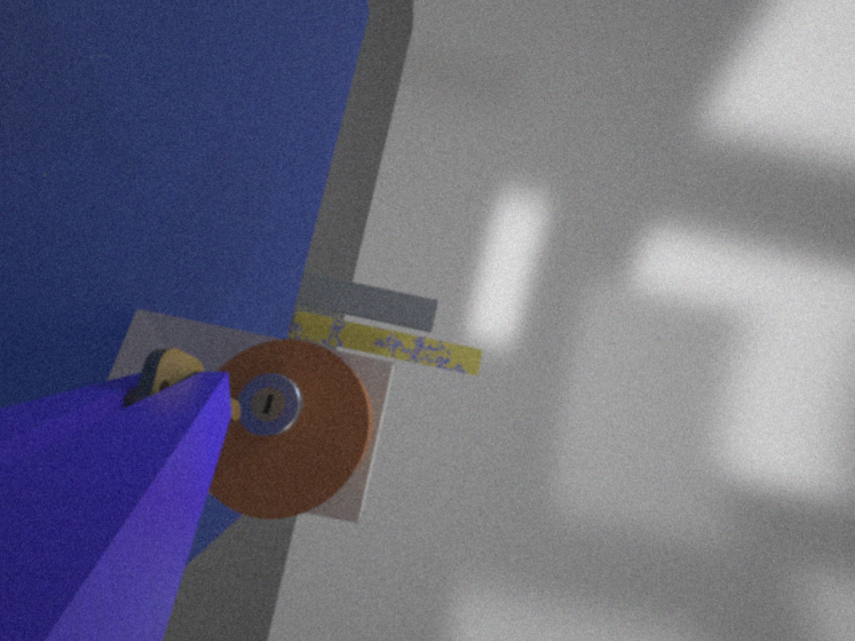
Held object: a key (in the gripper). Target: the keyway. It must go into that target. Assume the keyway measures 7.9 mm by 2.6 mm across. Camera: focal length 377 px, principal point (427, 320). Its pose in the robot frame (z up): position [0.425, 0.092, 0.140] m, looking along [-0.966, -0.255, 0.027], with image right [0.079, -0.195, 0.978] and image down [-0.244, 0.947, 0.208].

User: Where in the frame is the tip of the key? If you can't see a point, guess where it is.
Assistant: (236, 414)
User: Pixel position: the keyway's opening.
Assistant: (268, 404)
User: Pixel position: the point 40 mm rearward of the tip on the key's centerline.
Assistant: (162, 390)
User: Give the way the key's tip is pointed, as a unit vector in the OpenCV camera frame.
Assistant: [-0.04, 0.37, 0.93]
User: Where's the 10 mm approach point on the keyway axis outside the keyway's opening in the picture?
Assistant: (259, 403)
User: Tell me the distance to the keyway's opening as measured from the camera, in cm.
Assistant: 17.1 cm
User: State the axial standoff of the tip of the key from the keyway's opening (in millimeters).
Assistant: 29 mm
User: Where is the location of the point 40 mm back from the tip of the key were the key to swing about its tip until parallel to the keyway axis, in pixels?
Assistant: (164, 413)
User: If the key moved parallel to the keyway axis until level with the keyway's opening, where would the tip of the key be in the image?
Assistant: (265, 414)
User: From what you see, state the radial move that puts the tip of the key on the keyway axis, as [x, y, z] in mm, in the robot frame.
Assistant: [0.0, -4.1, -0.1]
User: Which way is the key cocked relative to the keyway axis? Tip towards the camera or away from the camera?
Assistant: towards
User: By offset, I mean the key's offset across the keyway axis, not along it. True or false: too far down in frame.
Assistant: True
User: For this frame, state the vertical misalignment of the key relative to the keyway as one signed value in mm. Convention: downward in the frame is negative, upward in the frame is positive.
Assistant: -4 mm
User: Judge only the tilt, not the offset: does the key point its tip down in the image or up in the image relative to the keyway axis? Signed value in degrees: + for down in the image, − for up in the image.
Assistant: +7.3
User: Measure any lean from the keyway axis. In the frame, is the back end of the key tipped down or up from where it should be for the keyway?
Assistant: up
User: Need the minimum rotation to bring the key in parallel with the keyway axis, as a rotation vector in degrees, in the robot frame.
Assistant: [0, -4, 7]
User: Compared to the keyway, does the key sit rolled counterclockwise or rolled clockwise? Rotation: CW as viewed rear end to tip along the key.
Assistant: counterclockwise
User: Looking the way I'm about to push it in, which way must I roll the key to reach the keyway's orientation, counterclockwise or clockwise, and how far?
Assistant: Clockwise, 11.6°.
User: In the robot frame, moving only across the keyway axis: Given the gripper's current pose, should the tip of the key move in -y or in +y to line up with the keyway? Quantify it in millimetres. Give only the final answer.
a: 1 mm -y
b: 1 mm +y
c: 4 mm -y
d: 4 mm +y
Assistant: c
